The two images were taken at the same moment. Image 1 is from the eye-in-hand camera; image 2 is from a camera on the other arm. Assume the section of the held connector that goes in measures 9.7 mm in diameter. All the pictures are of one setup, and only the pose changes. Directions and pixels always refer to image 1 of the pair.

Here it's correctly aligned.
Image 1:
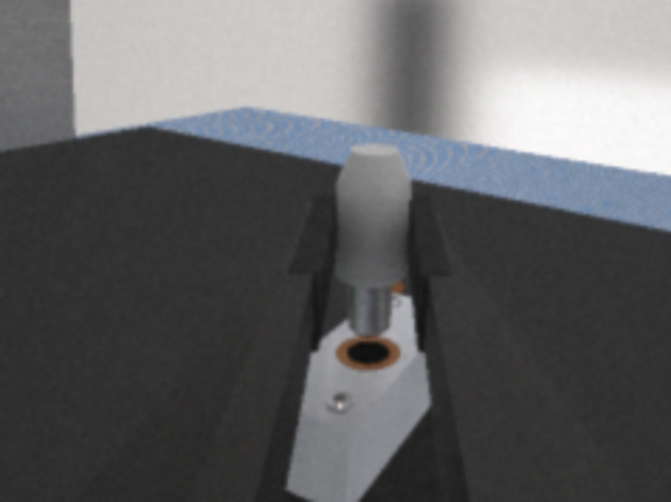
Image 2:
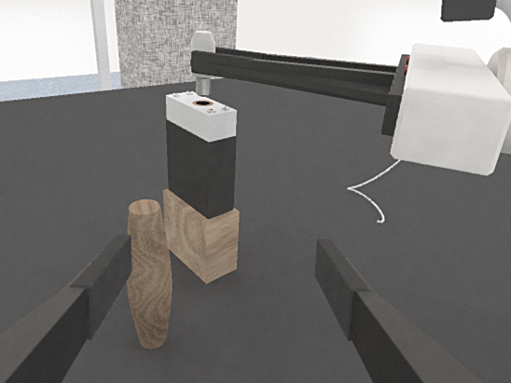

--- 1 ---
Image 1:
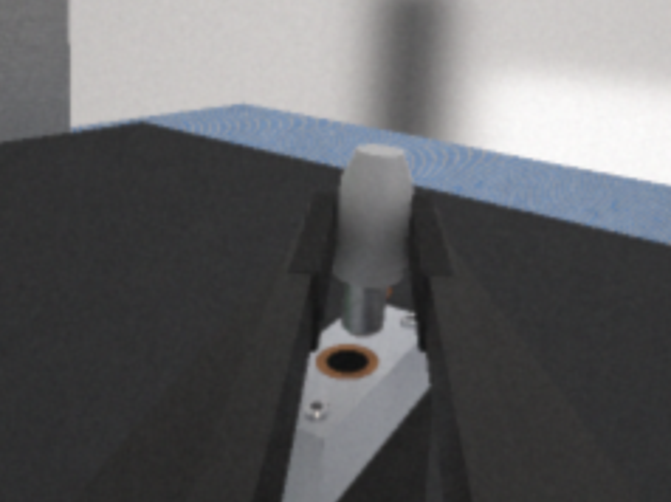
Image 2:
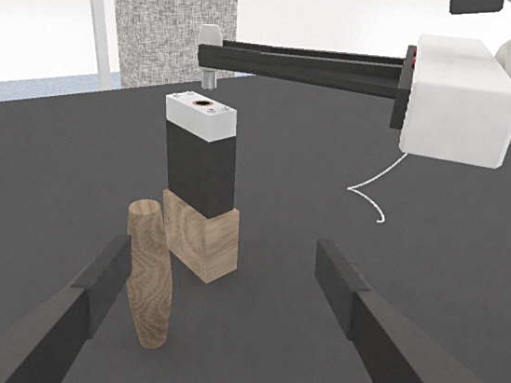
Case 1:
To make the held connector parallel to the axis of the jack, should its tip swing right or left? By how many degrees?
Right, 2 degrees
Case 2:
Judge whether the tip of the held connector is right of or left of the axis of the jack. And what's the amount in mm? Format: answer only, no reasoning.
Right, 2.8 mm
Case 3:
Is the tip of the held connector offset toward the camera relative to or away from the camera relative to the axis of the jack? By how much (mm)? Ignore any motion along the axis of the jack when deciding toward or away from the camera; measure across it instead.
Toward, 3.1 mm
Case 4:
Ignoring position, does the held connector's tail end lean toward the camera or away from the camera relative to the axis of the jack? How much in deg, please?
0 degrees
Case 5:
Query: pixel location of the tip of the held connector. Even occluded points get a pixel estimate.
(361, 329)
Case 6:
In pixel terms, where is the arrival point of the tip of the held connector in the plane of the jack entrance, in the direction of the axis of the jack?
(359, 369)

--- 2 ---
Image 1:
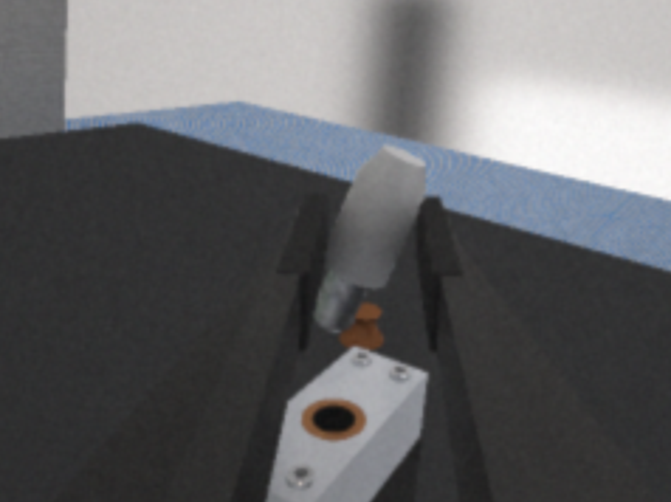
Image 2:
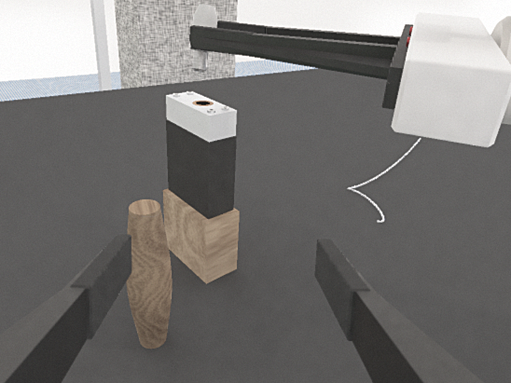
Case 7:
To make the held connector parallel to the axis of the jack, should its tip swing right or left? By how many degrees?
Right, 18 degrees
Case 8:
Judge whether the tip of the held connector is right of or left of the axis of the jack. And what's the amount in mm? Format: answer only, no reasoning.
Left, 3.2 mm
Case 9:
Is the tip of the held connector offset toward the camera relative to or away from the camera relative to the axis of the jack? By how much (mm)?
Away, 1.7 mm
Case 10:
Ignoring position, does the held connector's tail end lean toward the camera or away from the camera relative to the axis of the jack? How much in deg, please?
0 degrees
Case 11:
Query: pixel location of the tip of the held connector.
(329, 323)
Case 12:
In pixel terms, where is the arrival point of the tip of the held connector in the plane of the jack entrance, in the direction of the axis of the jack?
(320, 413)
